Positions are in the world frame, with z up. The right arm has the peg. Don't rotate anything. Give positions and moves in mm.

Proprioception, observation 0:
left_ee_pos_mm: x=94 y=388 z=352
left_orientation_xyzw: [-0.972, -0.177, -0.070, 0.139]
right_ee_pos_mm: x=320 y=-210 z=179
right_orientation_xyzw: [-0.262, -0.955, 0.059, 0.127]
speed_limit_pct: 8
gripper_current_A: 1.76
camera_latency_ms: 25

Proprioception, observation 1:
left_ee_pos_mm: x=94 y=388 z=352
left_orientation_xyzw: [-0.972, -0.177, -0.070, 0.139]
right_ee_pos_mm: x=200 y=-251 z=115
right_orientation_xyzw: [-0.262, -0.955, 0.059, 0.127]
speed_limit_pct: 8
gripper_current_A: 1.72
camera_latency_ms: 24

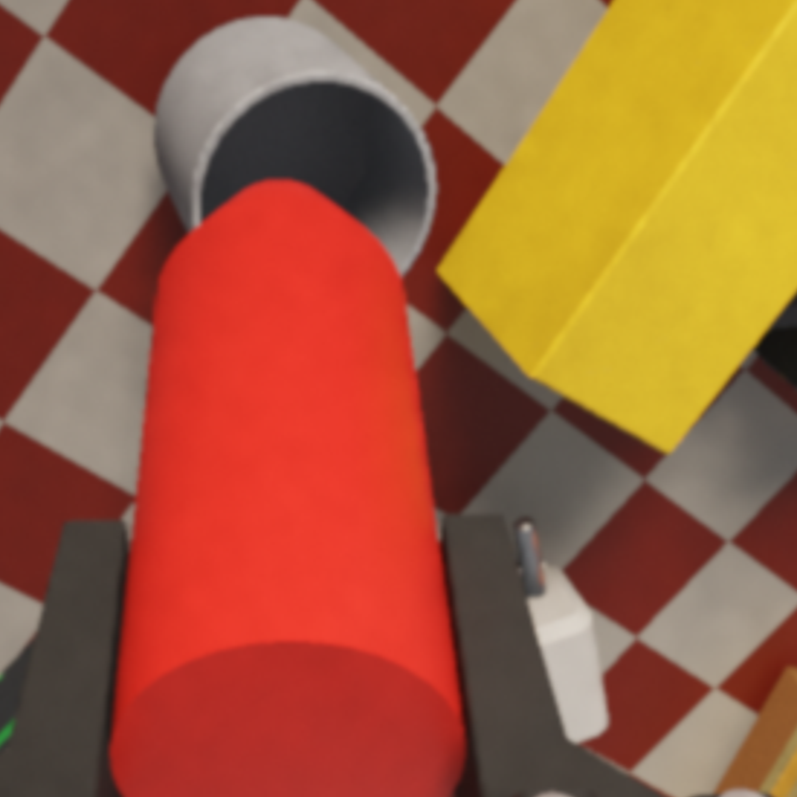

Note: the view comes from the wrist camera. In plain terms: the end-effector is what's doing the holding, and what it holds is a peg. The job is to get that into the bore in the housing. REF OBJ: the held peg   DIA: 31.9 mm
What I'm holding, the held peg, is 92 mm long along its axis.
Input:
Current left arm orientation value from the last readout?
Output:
[-0.972, -0.177, -0.070, 0.139]

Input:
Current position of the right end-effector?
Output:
x=200 y=-251 z=115
